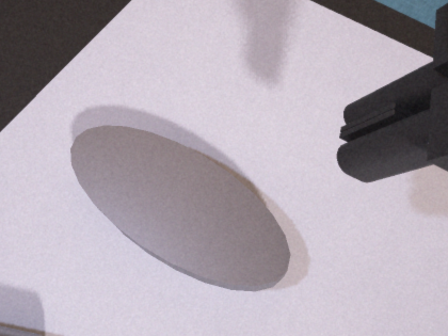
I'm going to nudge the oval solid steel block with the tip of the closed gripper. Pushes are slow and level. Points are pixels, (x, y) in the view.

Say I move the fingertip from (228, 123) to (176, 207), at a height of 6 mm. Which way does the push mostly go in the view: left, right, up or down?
down

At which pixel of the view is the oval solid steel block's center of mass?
(176, 204)

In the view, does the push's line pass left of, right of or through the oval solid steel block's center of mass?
Through it

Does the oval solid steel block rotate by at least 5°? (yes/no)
no
